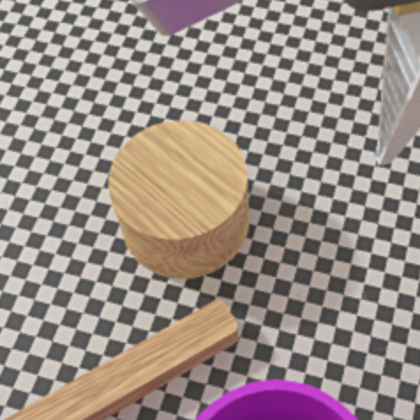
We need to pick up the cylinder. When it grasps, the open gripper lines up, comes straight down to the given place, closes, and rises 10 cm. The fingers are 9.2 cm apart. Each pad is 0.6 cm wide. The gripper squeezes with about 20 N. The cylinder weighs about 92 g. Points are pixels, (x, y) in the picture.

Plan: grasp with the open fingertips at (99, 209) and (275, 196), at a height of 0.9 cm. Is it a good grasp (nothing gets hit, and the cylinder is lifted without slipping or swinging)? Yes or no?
Yes
